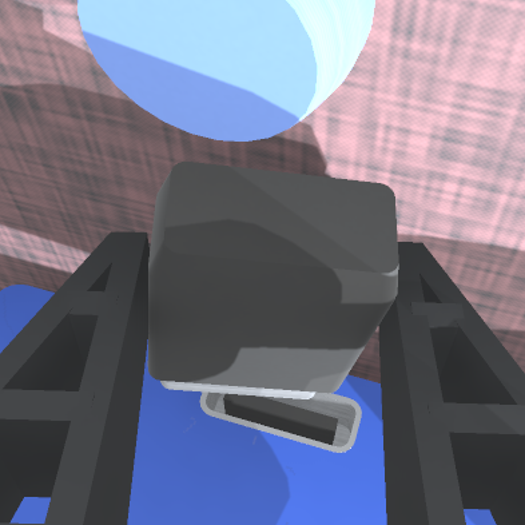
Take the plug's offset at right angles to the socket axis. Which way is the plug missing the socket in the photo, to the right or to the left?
It's missing it to the left.

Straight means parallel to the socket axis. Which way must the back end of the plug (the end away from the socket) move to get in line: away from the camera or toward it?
Away from the camera

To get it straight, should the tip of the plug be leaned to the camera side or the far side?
Lean it 3° to the camera side.

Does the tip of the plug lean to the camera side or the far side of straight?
It leans to the far side, by 3°.

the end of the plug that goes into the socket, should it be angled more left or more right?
right

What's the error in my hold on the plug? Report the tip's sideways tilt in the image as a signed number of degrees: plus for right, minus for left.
-8°

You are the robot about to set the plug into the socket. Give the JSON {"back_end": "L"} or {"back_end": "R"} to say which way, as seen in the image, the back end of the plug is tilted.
{"back_end": "R"}

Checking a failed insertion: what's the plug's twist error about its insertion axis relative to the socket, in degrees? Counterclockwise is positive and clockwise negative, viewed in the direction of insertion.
16°

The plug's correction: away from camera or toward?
Toward the camera.
